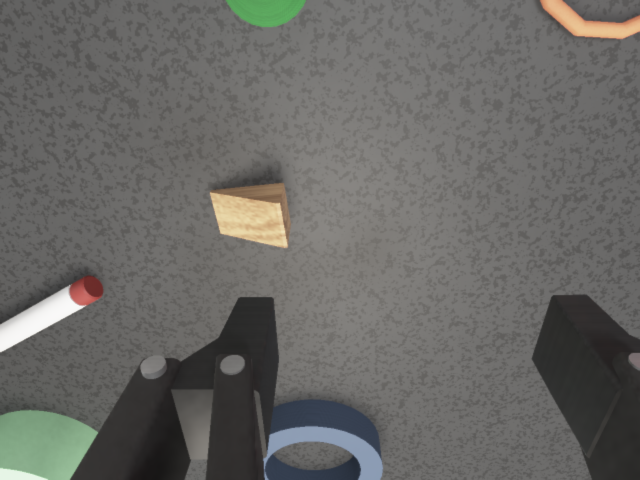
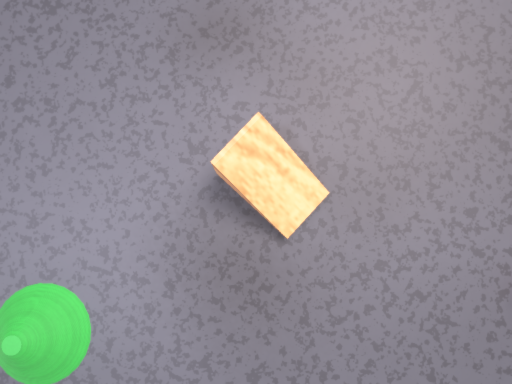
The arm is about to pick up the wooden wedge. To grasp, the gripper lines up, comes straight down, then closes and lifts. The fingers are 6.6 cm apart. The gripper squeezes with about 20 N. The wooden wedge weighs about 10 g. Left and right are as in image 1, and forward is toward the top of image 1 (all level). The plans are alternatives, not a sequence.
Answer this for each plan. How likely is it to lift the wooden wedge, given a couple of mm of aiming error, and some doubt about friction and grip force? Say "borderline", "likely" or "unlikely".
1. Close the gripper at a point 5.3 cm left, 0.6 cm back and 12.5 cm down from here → unlikely
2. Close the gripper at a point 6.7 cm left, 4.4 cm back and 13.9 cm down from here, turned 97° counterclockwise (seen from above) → likely
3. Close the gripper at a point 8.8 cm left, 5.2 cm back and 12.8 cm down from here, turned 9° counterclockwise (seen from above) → unlikely
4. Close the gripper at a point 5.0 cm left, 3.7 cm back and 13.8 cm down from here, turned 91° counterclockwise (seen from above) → likely
